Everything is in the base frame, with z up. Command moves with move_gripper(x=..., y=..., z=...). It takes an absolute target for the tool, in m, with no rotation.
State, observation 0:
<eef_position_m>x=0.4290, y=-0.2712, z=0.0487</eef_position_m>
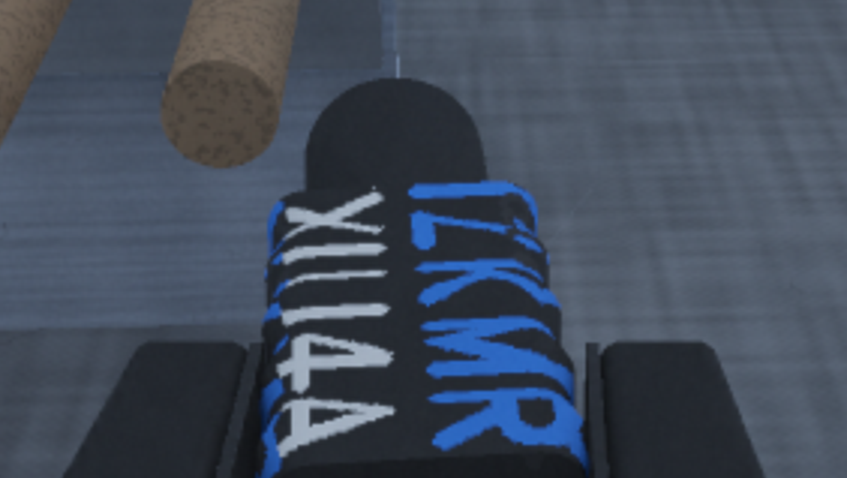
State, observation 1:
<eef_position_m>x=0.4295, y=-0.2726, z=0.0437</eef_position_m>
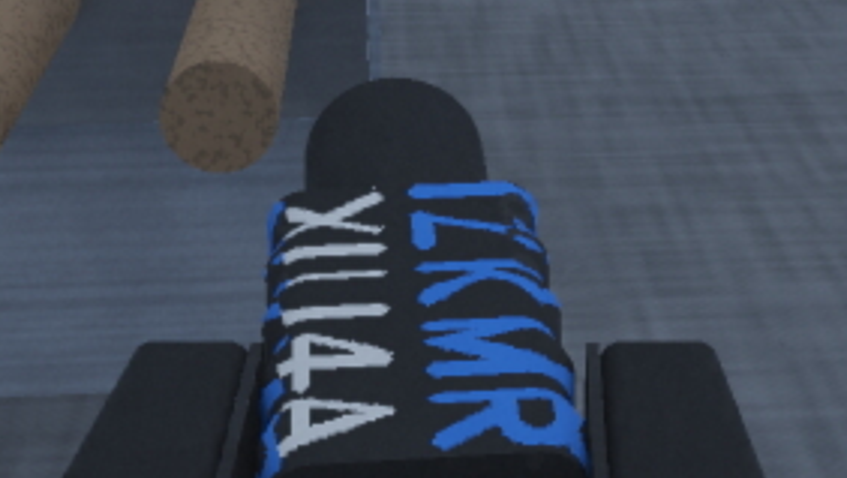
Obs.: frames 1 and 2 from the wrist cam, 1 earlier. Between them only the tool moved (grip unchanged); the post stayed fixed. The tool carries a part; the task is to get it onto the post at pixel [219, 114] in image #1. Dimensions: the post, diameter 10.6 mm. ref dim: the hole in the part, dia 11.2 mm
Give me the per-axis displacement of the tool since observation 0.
x=0.0005, y=-0.0014, z=-0.0050
